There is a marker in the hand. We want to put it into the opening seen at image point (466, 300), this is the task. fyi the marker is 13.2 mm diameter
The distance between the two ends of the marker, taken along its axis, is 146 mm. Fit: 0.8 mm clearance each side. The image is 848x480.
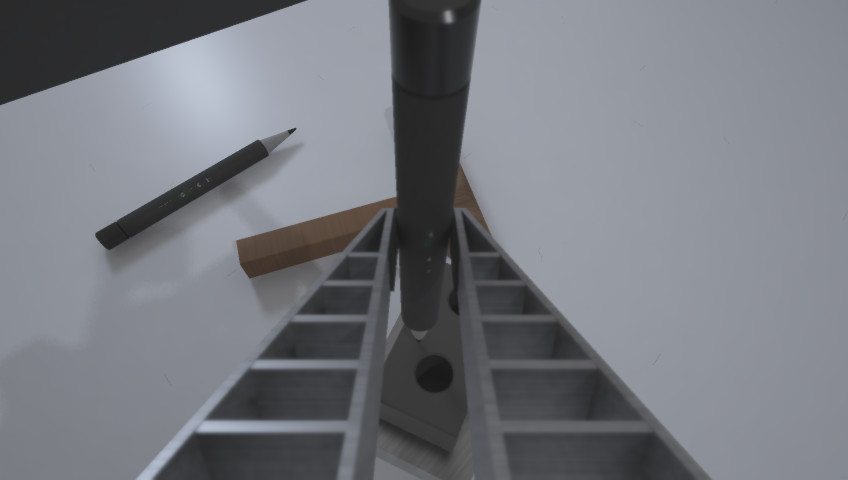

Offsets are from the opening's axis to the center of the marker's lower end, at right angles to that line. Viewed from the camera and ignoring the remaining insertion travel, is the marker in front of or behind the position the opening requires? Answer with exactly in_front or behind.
in_front

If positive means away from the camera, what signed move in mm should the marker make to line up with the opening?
+20.5 mm

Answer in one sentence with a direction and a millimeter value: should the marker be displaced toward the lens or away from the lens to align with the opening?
It should be displaced 20.5 mm away from the lens.

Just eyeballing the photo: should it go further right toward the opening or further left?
It should go further right.

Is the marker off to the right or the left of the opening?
It's off to the left.

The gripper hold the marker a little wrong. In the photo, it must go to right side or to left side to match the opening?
Right side

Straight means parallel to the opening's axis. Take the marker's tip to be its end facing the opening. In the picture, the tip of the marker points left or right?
left

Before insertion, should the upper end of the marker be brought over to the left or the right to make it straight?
left

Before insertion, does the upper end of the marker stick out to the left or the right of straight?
right
